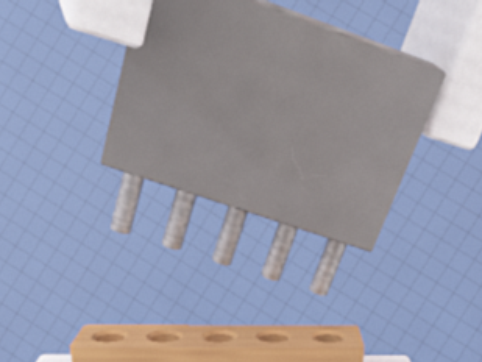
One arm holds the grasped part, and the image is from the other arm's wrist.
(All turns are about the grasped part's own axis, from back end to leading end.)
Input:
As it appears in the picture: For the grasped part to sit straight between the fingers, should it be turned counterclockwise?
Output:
Yes
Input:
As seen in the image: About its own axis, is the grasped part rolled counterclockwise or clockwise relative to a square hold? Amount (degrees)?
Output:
Clockwise, 16°
